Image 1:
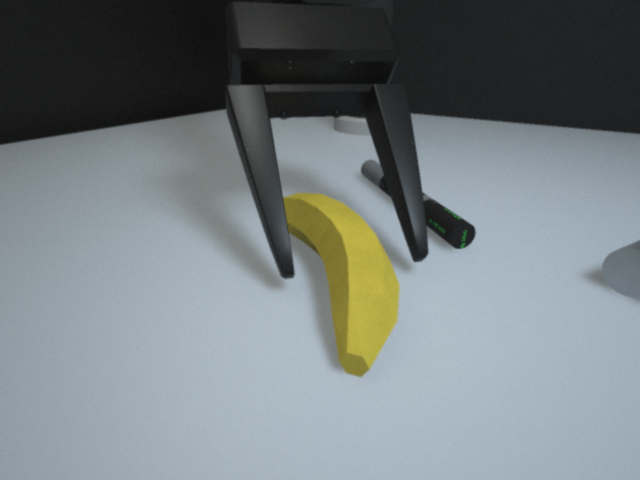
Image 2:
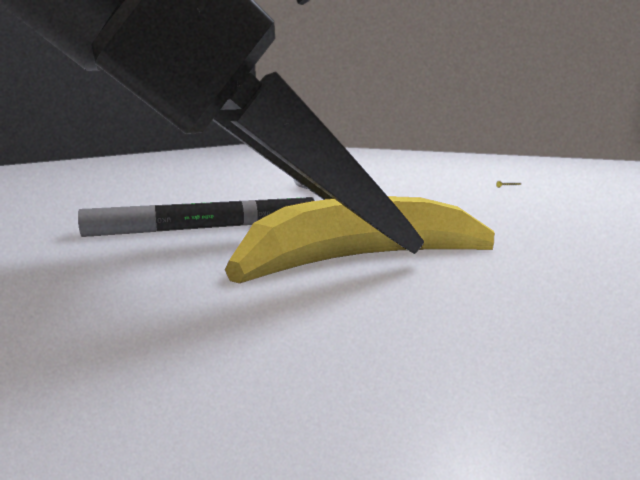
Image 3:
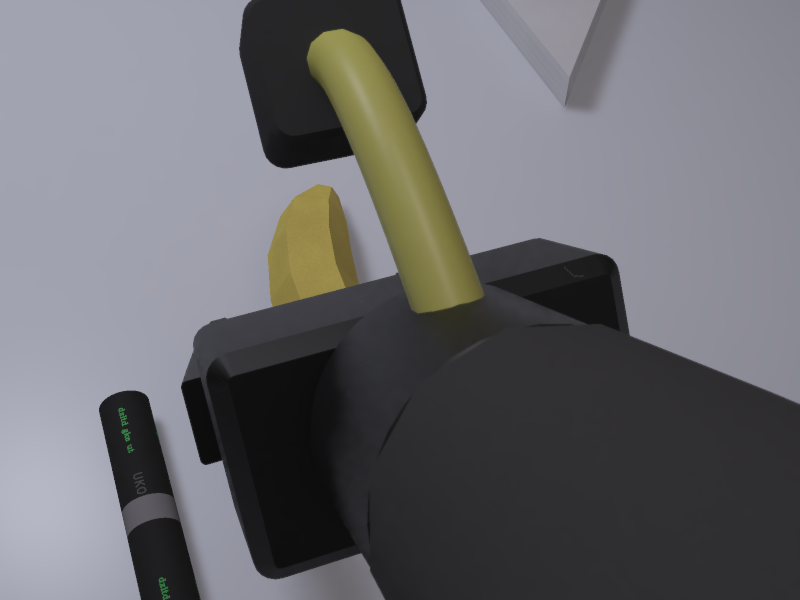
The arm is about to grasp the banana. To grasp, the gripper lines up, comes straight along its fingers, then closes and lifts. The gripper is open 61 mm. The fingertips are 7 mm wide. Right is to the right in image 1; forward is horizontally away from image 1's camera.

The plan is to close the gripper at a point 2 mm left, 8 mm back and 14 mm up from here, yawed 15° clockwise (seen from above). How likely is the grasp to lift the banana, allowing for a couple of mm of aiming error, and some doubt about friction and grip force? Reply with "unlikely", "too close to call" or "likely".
too close to call
